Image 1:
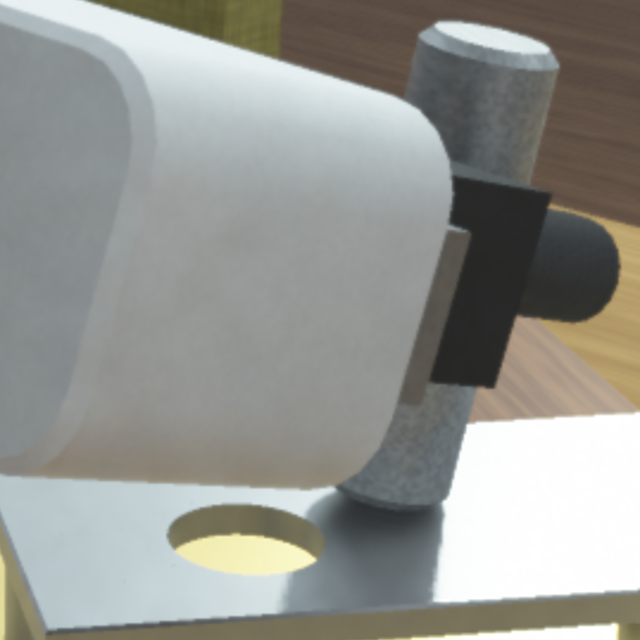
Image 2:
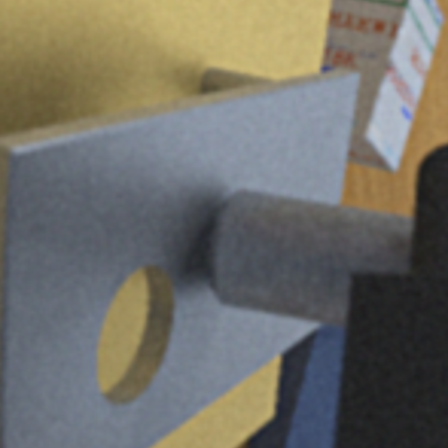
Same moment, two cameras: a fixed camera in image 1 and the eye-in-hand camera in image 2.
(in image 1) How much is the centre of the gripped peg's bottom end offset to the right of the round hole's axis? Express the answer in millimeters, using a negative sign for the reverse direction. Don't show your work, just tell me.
14.0

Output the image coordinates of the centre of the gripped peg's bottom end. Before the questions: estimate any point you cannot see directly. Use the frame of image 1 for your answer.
[380, 488]

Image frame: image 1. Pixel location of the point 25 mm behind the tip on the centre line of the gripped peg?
[433, 274]

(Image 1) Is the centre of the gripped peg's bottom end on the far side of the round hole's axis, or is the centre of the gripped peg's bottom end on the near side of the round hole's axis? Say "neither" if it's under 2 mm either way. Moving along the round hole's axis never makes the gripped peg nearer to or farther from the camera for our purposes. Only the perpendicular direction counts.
far side

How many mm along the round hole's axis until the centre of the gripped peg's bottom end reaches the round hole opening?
1.2 mm

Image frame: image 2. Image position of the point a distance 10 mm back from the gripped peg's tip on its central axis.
[299, 258]

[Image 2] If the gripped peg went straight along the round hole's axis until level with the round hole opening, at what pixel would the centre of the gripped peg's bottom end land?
[214, 243]

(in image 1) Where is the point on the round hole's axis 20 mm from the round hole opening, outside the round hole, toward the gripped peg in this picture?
[254, 365]

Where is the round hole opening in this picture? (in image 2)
[137, 335]

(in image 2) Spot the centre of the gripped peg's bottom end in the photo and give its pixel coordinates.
[223, 245]

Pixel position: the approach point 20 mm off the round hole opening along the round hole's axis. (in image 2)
[294, 385]

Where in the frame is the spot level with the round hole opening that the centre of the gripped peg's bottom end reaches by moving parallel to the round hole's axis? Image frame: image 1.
[380, 498]

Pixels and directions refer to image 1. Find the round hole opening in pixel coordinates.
[246, 538]

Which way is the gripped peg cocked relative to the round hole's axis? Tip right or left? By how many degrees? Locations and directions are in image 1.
9° left

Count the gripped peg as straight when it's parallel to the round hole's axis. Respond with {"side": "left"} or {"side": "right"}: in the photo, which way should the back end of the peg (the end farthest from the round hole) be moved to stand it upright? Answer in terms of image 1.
{"side": "left"}

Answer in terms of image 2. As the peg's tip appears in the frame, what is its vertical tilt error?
Tip tilted down

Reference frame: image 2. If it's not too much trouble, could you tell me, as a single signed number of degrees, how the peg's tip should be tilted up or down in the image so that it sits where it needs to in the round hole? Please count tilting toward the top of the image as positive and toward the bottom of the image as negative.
+6°
